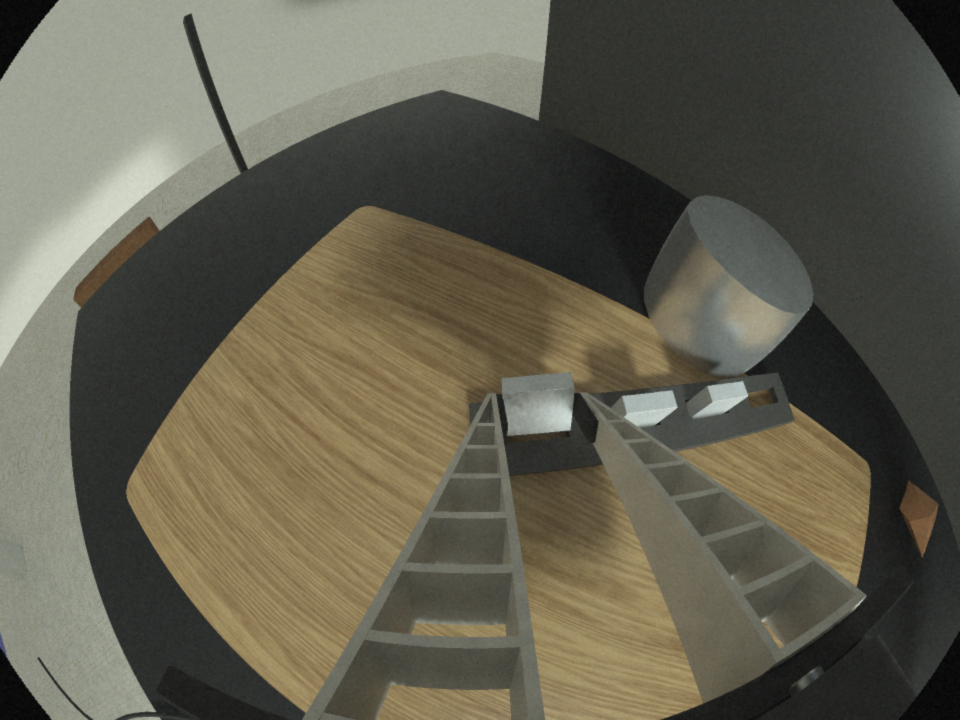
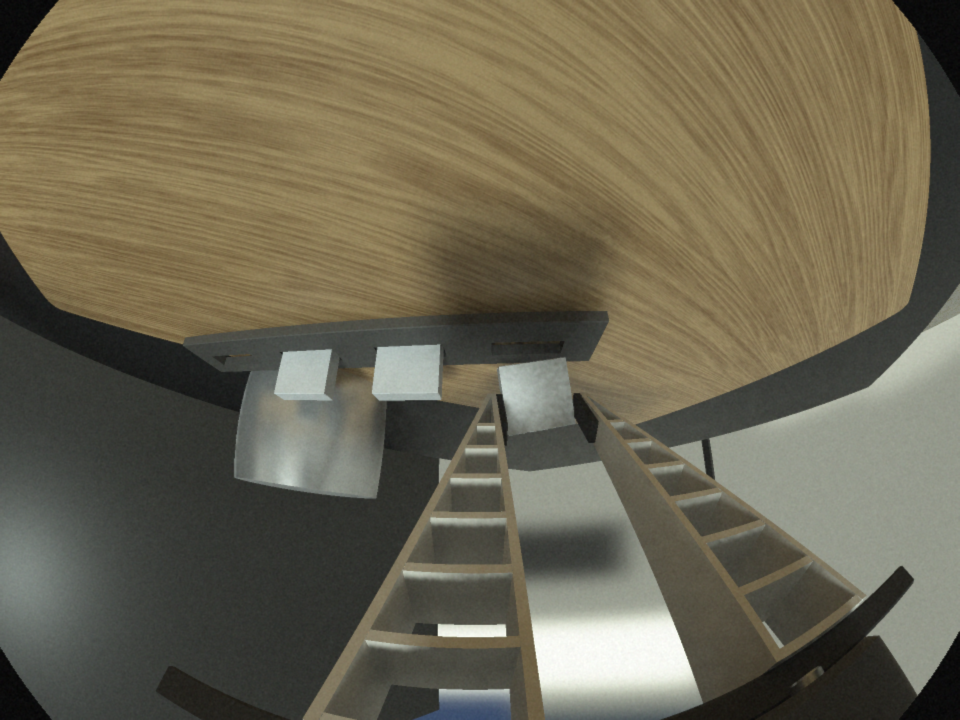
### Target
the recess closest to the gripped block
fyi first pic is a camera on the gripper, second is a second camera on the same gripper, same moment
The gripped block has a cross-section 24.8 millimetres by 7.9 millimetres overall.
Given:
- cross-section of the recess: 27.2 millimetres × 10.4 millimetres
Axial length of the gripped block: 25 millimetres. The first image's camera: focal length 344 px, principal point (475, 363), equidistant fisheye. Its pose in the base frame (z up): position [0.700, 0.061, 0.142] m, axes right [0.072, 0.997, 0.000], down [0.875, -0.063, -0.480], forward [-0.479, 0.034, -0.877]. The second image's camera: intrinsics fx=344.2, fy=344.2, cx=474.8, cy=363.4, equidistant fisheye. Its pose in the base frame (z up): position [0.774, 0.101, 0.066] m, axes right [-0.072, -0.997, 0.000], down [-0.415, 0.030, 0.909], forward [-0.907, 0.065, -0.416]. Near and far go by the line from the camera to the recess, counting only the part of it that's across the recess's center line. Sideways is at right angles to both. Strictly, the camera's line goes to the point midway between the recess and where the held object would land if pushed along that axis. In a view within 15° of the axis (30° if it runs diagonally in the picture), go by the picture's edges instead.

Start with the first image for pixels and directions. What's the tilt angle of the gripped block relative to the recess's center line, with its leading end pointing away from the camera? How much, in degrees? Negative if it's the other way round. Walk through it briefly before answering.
Leading end at (538, 425)
20 mm back along its center line: (537, 391)
If it were straight, that would be at (547, 407)
The difference has a component of 10.4 px away from the camera
At about 2.59 px/mm, that's 10.4 / 2.59 = 4.0 mm
Its rear end leans asin(4.0 / 20) = 12° that way, so its leading end points towards the camera
=> -12

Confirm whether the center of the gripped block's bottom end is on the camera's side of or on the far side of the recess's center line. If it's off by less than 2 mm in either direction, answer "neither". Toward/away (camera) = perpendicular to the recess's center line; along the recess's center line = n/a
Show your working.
The first image: leading end at (538, 425), recess at (537, 428)
The second image: leading end at (530, 362), recess at (527, 348)
Let g be the gap along the axis, d the offset away from the first image's camera, and s the offset to the right in the first image
s ≈ -0.1 mm
In the first image it looks 1.2 mm out along the axis: 0.35 g + 0.94 d = 1.2
In the second image it looks 5.5 mm out along the axis: 0.89 g + 0.35 d - 0.29 s = 5.5
Solving: g = 6.6 mm, d = -1.2 mm
=> neither

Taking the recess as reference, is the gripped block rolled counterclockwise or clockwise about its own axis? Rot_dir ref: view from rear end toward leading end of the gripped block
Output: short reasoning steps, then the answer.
Across its leading end, its midline runs from (507, 428) to (568, 422)
Matched to the recess, that would run from (507, 429) to (568, 420)
So it's rolled about 4° clockwise
=> Clockwise

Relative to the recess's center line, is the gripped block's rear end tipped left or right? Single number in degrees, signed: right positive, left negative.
-17

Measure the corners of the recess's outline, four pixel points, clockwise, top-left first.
(503, 419), (566, 413), (570, 436), (505, 443)

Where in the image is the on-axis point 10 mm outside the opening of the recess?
(541, 420)

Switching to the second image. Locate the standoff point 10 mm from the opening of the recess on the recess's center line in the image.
(529, 372)

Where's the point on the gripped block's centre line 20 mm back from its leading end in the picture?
(538, 416)

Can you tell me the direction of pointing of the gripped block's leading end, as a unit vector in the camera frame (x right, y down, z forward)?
[-0.14, -0.98, 0.10]

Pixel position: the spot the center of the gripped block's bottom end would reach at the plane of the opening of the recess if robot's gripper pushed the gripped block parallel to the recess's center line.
(529, 347)

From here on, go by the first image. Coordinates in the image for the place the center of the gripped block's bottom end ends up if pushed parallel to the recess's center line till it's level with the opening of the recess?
(535, 430)
